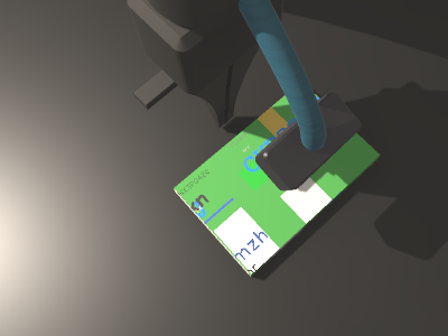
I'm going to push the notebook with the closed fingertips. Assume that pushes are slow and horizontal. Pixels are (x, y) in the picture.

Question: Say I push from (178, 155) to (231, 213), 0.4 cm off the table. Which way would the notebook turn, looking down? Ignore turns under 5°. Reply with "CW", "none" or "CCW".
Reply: CCW
